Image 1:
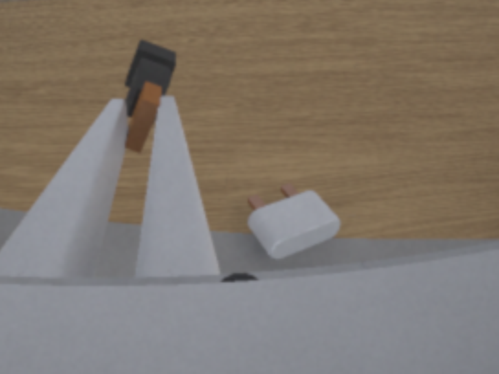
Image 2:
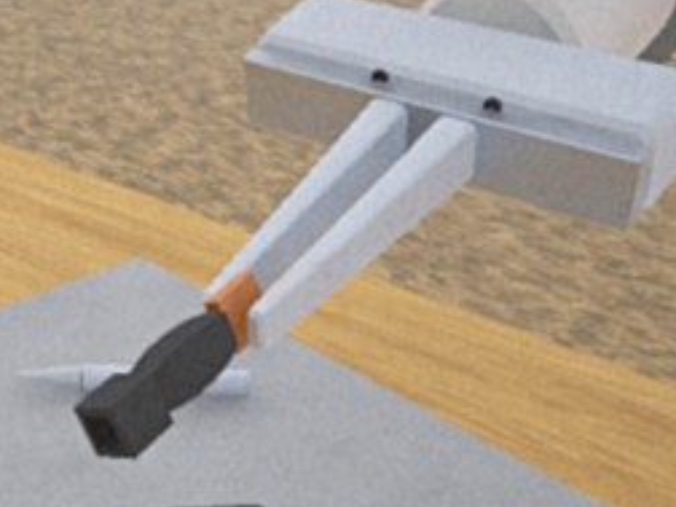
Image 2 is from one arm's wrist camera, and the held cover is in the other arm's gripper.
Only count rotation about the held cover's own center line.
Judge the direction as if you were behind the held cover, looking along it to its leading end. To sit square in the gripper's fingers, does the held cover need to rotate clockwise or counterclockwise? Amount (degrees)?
Counterclockwise, 24°

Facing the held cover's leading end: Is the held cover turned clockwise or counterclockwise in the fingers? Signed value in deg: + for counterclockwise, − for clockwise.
+24
